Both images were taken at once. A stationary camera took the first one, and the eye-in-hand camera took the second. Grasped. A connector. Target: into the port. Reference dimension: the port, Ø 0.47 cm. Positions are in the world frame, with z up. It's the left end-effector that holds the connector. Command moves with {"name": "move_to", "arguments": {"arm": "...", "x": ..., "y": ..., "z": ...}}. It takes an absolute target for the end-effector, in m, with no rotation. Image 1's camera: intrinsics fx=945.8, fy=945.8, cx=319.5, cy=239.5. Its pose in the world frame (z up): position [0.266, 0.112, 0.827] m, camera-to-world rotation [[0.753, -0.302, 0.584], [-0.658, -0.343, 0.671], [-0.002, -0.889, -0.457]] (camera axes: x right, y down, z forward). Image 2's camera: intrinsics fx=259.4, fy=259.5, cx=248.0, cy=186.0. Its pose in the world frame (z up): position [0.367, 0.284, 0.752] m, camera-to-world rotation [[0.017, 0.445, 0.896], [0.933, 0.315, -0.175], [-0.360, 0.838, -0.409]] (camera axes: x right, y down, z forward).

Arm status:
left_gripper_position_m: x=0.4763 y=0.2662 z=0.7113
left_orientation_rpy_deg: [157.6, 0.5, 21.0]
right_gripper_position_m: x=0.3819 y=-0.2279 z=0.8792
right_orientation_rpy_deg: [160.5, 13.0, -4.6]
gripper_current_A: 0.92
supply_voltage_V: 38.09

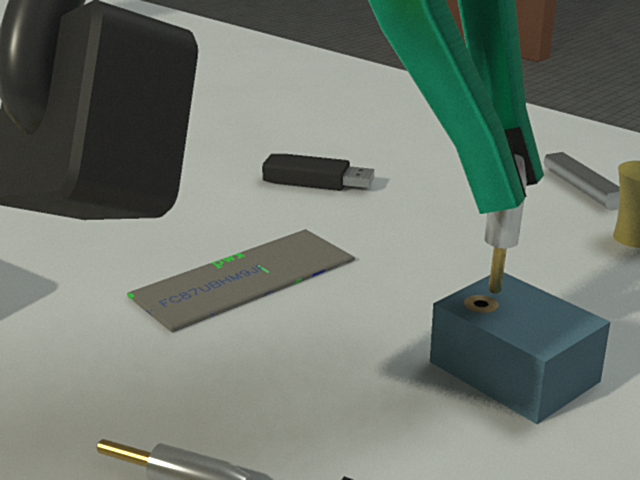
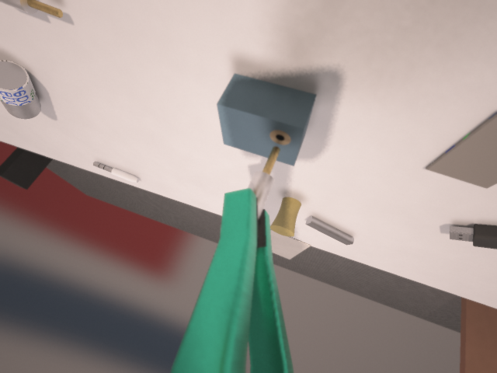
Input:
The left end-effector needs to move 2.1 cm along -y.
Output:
{"name": "move_to", "arguments": {"arm": "left", "x": 0.4763, "y": 0.2452, "z": 0.7113}}

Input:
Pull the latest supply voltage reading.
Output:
38.09 V

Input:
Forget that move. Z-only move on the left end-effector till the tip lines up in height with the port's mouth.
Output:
{"name": "move_to", "arguments": {"arm": "left", "x": 0.4763, "y": 0.2662, "z": 0.7089}}
